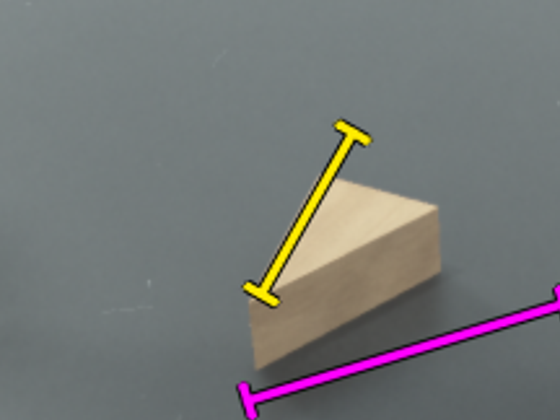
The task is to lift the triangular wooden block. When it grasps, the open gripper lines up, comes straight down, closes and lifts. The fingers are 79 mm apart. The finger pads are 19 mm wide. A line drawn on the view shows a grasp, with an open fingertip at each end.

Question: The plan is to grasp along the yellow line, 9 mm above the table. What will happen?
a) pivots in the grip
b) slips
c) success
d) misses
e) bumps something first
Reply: e
